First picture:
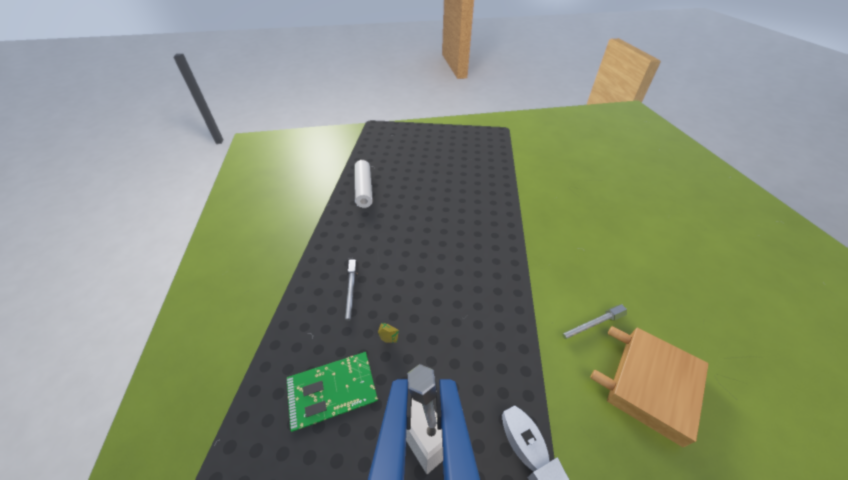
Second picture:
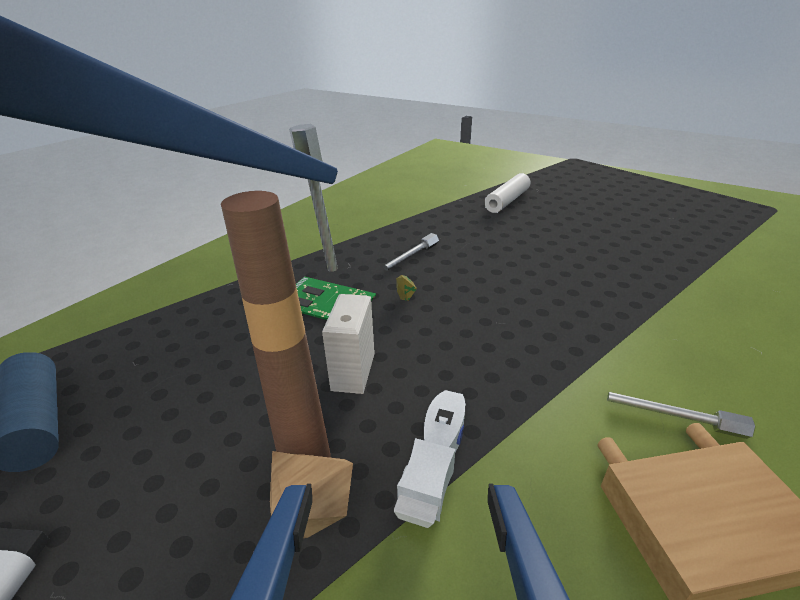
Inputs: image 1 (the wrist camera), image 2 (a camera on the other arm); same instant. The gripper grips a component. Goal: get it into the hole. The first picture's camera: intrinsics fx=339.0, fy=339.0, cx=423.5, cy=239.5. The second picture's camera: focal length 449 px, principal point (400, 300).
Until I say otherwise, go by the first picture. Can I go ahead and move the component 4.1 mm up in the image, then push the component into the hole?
No. Tilt the component's upper end 5 degrees right and 3 degrees up in the image, pivoting on its tip. Then make that move, and push it straight in.
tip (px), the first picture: (432, 422)
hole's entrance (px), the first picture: (431, 431)
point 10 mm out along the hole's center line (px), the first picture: (431, 425)
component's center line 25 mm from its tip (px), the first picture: (428, 407)
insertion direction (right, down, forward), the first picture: [0.00, 0.69, 0.72]
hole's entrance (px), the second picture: (345, 318)
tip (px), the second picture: (332, 269)
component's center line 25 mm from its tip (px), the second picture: (321, 214)
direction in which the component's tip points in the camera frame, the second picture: [0.11, 0.83, 0.54]
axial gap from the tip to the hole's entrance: 28.6 mm
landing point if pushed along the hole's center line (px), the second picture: (338, 322)
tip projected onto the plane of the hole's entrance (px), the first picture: (431, 439)
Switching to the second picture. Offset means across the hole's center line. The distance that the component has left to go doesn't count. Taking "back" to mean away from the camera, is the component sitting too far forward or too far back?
too far forward
